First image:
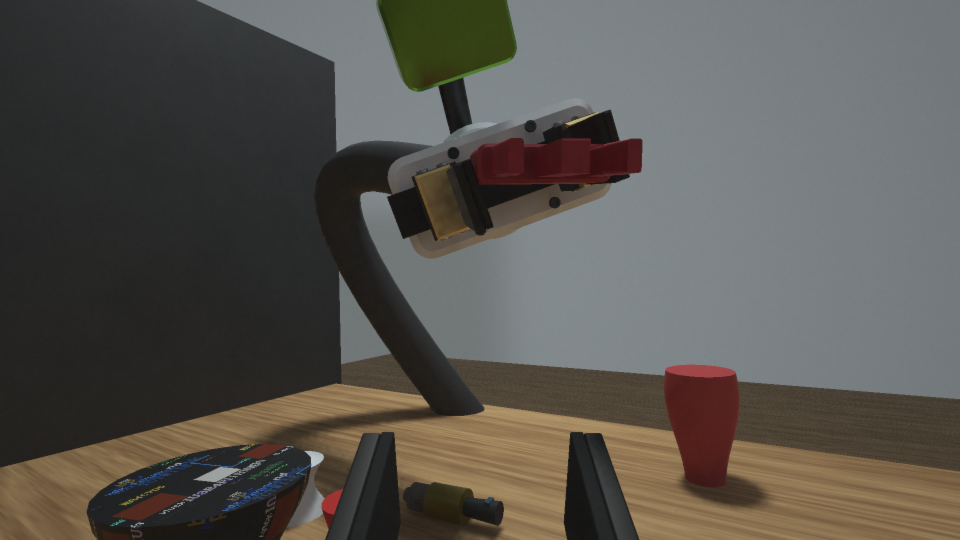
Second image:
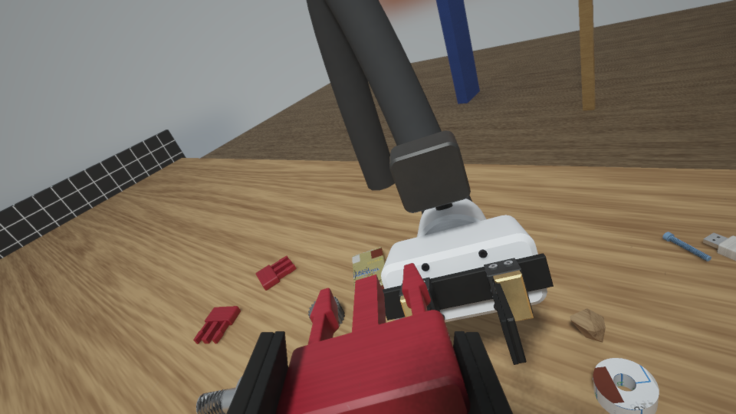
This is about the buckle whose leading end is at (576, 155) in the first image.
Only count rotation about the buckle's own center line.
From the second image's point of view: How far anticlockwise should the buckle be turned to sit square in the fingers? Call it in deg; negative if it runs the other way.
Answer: -19
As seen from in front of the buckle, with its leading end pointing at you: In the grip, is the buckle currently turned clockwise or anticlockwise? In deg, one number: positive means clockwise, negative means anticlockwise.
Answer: +19
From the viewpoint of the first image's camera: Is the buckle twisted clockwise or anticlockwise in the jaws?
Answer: clockwise
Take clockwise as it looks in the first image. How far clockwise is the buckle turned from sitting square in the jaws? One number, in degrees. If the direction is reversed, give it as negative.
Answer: +19
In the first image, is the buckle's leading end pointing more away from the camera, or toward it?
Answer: toward
